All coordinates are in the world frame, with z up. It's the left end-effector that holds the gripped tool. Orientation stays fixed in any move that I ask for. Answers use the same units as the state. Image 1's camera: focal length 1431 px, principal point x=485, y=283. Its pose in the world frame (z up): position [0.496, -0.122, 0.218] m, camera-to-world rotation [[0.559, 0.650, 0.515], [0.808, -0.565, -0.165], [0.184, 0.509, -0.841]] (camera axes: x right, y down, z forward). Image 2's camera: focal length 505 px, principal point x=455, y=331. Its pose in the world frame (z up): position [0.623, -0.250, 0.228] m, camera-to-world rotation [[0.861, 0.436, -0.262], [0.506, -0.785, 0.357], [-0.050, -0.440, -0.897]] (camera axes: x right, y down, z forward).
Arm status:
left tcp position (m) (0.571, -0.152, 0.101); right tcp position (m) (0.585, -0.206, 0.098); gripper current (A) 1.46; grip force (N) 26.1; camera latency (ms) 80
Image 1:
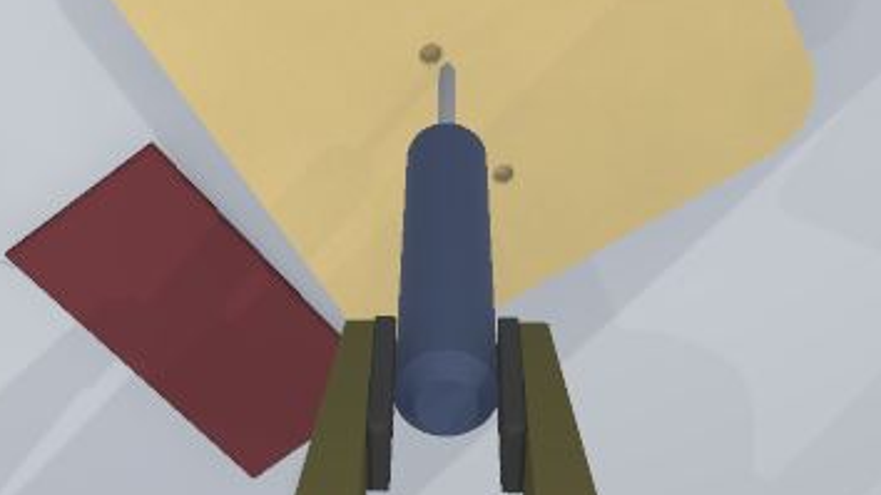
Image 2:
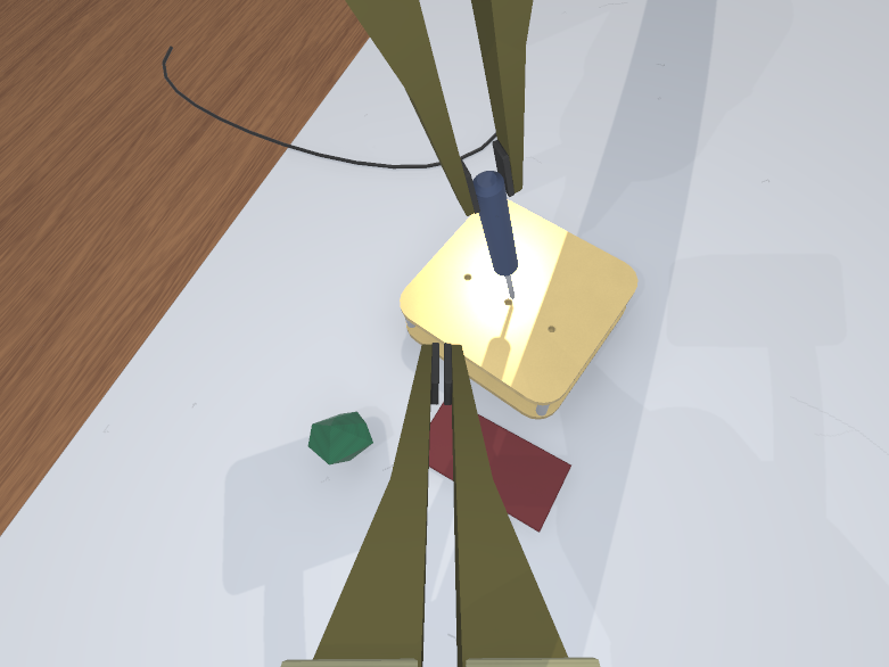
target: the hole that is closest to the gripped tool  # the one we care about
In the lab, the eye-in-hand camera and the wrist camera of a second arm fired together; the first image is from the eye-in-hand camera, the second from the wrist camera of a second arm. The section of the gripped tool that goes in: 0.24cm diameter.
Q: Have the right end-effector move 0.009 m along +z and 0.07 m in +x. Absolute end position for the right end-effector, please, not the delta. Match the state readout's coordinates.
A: (0.655, -0.206, 0.107)

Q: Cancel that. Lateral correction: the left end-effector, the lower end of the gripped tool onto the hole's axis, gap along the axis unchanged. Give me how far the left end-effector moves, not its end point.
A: (-0.002, -0.001, 0.000)
